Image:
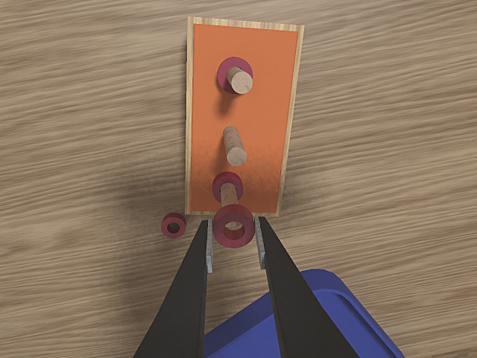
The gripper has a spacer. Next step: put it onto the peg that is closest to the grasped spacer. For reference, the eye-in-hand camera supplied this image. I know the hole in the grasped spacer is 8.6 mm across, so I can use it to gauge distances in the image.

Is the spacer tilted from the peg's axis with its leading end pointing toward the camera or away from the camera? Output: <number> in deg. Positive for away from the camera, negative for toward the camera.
-3
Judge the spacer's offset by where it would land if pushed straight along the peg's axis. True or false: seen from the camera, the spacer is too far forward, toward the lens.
True
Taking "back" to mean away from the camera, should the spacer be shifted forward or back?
back
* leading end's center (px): [233, 221]
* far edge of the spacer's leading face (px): [236, 237]
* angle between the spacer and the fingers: 0°
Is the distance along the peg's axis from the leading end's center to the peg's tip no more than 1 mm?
no
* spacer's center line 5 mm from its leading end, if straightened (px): [234, 227]
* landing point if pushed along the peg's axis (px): [232, 211]
